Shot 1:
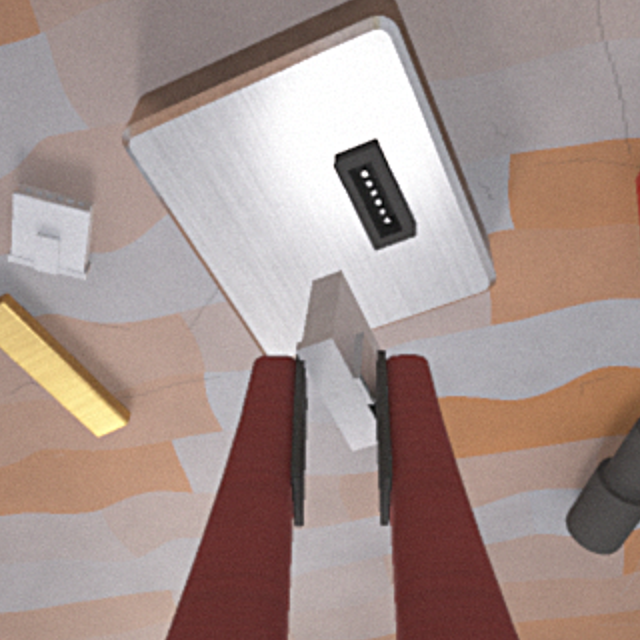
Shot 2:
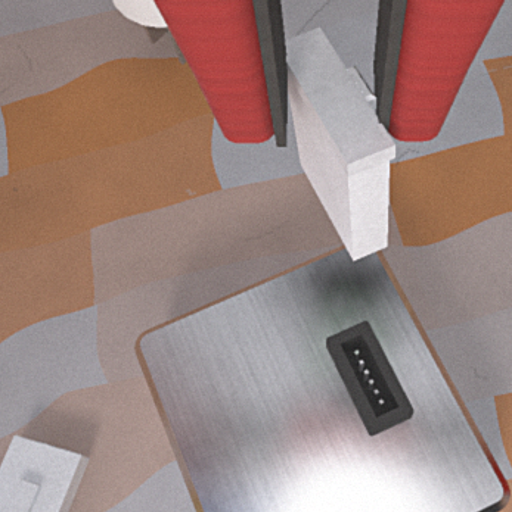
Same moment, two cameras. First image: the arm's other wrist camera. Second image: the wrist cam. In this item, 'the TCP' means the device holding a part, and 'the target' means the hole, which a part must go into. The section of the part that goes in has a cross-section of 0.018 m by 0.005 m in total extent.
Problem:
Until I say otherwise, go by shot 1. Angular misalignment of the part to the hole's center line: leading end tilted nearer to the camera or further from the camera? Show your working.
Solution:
If it were straight, the part would be seen about 38° from end-on
It's seen about 33° from end-on
Its back end leans 38 - 33 = 5° nearer to the camera, so its leading end points further from the camera
=> further
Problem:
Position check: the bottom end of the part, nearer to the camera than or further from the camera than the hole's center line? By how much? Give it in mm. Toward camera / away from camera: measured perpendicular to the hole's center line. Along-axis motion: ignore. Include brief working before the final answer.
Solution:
Shot 1: leading end at [350, 319], hole at [376, 201]
Shot 2: leading end at [342, 205], hole at [369, 374]
Let g be the gap along the axis, d the offset away from shot 1's camera, and s the offset to the right in shot 1
s ≈ -4.7 mm
In shot 1 it looks 18.6 mm out along the axis: 0.5 g + 0.87 d + 0.02 s = 18.6
In shot 2 it looks 23.3 mm out along the axis: 0.27 g - 0.96 d + 0.13 s = 23.3
Solving: g = 54.2 mm, d = -9.7 mm
=> 9.7 mm nearer
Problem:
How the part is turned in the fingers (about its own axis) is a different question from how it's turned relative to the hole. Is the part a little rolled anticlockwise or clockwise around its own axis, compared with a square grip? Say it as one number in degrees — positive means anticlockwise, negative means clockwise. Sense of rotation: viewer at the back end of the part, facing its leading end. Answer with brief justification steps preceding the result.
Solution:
Across its leading end, its midline runs from [336, 324] to [364, 314]
Square in the fingers, that would run from [334, 319] to [365, 320]
So it's rolled about 24° anticlockwise
=> 24
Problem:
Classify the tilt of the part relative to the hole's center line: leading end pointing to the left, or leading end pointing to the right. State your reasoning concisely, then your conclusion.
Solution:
Leading end at [350, 319]
20 mm back along its center line: [343, 395]
If it were straight, that would be at [348, 405]
The difference has a component of 4.9 px to the left
At about 6.99 px/mm, that's 4.9 / 6.99 = 0.7 mm
Its back end leans asin(0.7 / 20) = 2° that way, so its leading end points to the right
=> right
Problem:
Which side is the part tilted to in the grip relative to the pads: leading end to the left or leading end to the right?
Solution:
right
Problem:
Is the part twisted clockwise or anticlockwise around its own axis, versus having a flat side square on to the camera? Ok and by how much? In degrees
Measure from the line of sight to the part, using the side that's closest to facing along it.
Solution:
28 deg anticlockwise
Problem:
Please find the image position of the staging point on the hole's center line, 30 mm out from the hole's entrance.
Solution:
[377, 281]
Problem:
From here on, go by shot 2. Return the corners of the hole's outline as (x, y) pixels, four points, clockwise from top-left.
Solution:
[339, 343], [362, 334], [399, 407], [376, 417]
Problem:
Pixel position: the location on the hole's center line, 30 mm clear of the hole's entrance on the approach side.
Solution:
[373, 329]
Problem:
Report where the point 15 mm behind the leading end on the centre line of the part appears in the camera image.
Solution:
[335, 128]
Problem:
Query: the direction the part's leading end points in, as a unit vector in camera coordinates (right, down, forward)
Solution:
[0.07, 0.39, 0.92]
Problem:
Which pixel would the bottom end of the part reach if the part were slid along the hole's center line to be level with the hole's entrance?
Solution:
[346, 333]
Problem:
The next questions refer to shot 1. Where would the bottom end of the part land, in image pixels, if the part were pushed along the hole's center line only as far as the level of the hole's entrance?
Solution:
[354, 159]
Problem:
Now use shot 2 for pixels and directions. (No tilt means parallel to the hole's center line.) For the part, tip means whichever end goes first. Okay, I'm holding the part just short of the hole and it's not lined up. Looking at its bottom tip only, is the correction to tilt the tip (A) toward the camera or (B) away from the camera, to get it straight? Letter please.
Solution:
B
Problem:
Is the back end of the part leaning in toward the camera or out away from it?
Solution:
away
